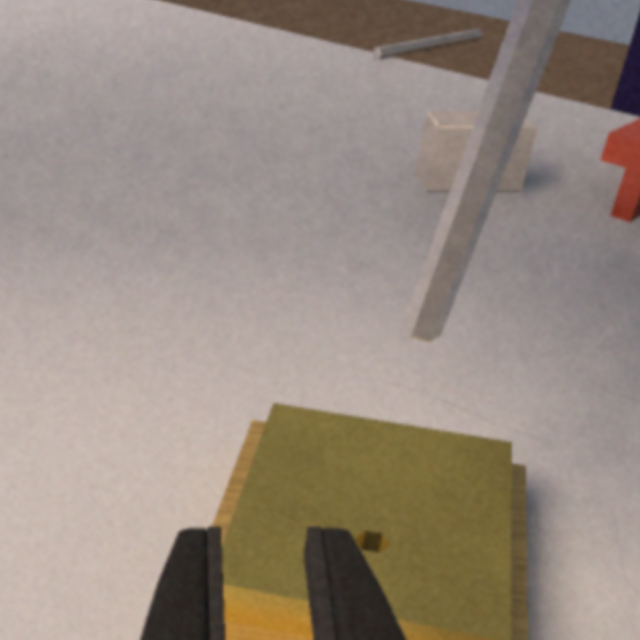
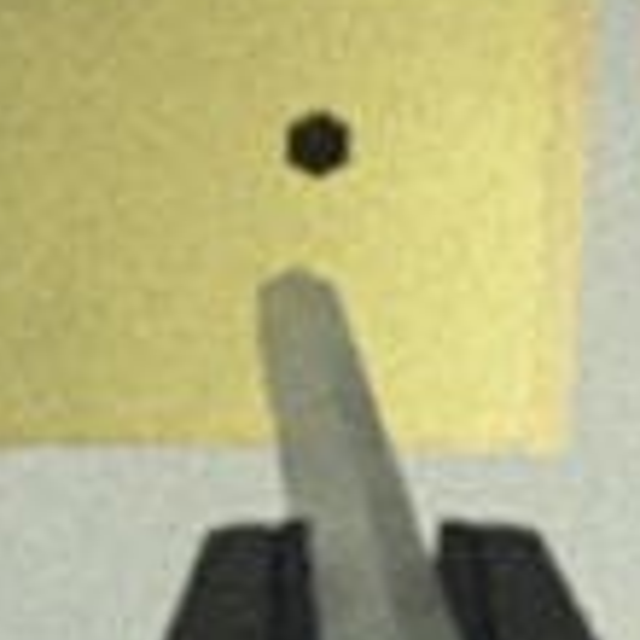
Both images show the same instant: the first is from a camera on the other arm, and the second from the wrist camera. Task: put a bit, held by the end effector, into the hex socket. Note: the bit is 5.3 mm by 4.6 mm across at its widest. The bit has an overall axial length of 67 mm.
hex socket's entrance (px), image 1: (372, 541)
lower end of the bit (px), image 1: (420, 332)
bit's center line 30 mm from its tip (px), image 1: (504, 107)
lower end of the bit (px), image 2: (295, 307)
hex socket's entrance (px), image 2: (318, 144)
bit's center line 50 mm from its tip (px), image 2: (373, 613)
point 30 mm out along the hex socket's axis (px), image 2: (349, 288)
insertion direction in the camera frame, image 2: [0.00, -0.44, 0.90]
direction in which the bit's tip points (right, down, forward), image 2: [0.00, -0.31, 0.95]
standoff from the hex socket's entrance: 35 mm
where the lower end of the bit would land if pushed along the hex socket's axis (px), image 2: (270, 134)
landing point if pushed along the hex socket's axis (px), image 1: (379, 528)
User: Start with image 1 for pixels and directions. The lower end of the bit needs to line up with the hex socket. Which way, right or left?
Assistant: left
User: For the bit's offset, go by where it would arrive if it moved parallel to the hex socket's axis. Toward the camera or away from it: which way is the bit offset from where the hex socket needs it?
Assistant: Away
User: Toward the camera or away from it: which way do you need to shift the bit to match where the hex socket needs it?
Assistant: Toward
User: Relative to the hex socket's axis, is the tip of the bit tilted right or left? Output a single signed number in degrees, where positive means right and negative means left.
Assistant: -8
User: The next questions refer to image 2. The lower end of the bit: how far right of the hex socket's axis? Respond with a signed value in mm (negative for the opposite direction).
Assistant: -3
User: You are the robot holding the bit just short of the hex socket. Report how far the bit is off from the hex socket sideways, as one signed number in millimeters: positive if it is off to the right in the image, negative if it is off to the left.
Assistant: -3 mm
